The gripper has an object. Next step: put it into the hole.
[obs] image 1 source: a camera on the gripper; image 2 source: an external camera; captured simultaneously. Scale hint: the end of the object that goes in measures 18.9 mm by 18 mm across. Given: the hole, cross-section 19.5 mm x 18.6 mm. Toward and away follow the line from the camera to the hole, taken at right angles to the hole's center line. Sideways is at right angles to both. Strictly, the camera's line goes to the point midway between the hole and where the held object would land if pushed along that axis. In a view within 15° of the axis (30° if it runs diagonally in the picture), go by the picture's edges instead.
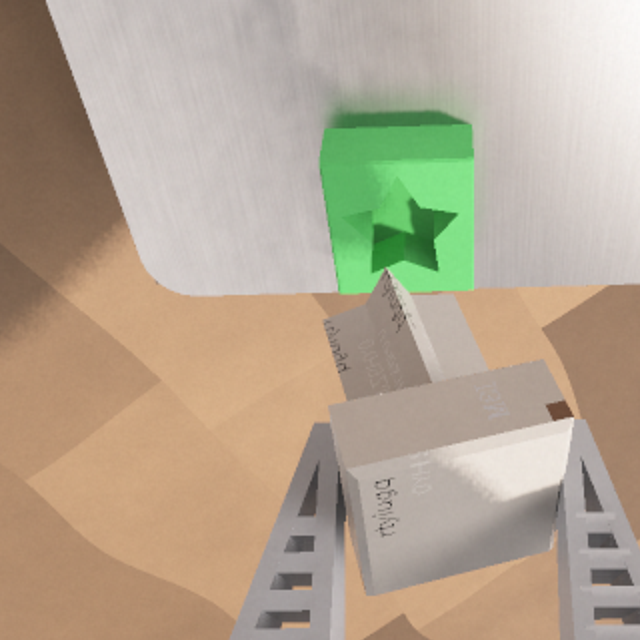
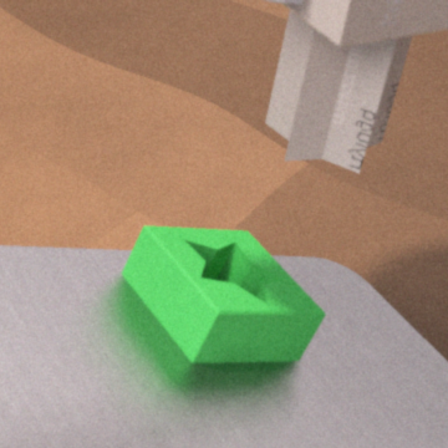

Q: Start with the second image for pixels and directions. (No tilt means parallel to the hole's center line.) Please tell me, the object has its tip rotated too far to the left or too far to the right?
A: Too far to the right.

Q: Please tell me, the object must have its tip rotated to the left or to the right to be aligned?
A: To the left.

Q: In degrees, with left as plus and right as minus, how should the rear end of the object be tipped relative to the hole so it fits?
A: -12°

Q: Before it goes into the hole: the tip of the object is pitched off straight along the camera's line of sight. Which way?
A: Away from the lens

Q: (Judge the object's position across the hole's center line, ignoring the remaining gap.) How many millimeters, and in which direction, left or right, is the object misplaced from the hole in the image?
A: 3.2 mm, right

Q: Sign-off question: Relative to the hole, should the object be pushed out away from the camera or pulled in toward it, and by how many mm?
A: Out away from the camera, 2.2 mm

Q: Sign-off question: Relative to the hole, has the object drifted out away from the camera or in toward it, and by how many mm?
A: In toward the camera, 2.2 mm

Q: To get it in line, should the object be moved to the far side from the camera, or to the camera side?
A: To the far side from the camera, 2.2 mm.
